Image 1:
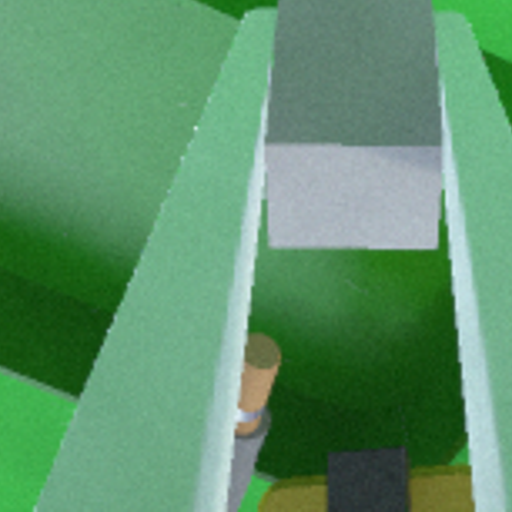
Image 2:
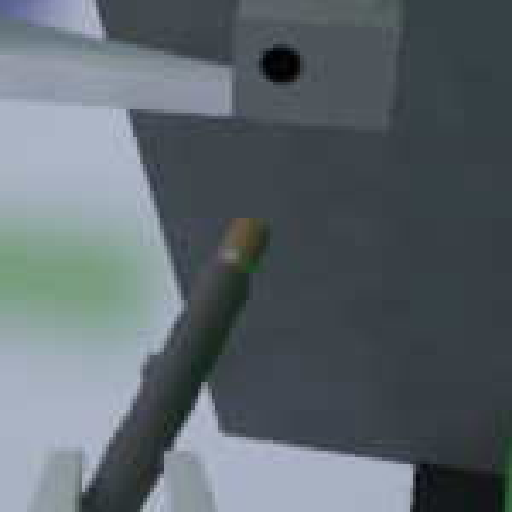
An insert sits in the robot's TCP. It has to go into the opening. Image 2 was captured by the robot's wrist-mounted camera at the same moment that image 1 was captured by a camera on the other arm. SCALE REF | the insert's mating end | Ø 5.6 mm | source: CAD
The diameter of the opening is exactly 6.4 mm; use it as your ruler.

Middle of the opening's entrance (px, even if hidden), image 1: [364, 186]
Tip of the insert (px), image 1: [259, 351]
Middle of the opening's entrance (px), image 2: [281, 65]
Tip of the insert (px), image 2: [252, 231]
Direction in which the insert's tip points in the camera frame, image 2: [0.43, -0.64, 0.64]
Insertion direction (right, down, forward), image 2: [0.20, -0.44, 0.87]
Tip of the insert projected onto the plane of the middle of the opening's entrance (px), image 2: [272, 136]
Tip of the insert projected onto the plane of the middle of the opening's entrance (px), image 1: [250, 190]
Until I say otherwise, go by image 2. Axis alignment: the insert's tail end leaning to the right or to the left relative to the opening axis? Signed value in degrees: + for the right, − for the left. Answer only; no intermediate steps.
-12
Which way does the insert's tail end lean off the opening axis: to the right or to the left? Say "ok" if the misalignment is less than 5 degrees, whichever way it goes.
Left
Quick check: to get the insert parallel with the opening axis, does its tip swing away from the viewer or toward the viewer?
Away
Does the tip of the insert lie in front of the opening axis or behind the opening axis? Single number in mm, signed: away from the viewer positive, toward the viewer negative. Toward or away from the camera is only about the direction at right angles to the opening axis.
13
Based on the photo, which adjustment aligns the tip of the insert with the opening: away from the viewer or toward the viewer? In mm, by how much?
Toward, 13 mm
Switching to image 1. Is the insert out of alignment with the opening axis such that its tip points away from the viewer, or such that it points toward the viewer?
Away
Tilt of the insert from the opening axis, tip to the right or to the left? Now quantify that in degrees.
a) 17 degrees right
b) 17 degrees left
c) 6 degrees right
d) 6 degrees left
a
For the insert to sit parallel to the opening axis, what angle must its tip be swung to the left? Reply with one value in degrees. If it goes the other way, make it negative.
17
